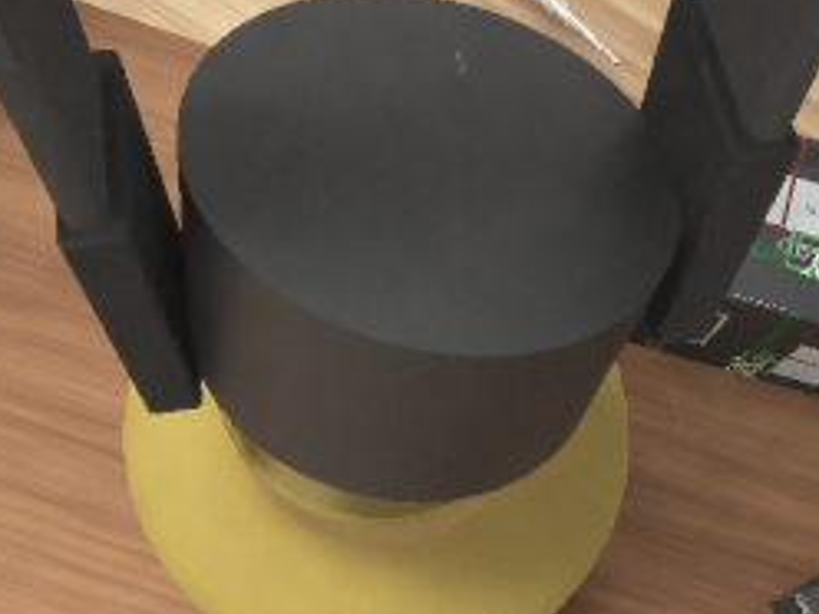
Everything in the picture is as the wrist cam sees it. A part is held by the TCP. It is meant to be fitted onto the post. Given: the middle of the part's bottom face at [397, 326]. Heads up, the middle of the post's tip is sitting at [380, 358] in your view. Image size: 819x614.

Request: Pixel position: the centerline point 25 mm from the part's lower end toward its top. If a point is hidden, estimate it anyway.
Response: [434, 176]
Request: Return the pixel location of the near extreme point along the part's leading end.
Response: [401, 503]
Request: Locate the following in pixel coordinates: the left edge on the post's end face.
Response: [217, 351]
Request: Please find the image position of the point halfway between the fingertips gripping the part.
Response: [417, 299]
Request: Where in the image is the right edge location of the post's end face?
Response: [542, 366]
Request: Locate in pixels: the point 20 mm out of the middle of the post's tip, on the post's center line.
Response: [381, 301]
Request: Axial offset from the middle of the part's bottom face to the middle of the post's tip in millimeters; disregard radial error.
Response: 13.6 mm
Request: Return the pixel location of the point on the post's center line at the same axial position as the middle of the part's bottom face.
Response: [381, 321]
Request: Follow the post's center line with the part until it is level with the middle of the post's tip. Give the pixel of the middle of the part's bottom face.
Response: [395, 363]
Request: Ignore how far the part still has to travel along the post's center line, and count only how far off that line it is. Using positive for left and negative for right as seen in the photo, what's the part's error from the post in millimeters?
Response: -2.3 mm
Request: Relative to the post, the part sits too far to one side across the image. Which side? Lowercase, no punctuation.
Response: right
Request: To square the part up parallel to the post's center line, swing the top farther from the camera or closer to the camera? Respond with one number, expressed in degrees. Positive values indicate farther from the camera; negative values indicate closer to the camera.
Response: -19
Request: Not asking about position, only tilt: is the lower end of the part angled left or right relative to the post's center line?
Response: Left
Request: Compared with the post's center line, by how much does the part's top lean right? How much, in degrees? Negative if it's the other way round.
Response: 7
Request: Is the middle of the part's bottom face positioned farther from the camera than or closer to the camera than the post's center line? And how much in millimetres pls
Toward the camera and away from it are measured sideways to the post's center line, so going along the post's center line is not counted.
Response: Closer, 0.6 mm
